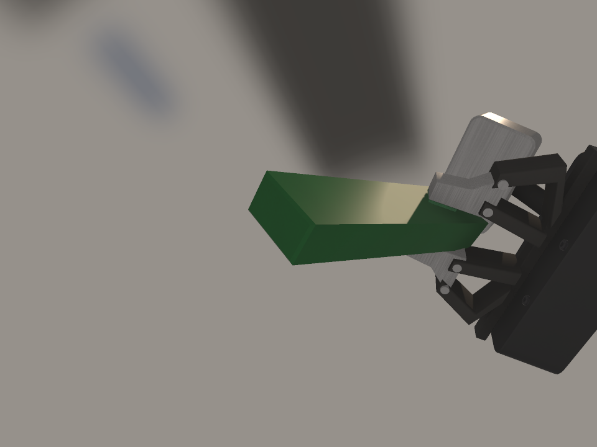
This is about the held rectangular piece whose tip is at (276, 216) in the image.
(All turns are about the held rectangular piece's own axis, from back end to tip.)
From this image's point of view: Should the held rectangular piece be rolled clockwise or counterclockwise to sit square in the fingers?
counterclockwise
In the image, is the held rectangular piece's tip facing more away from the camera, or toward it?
toward
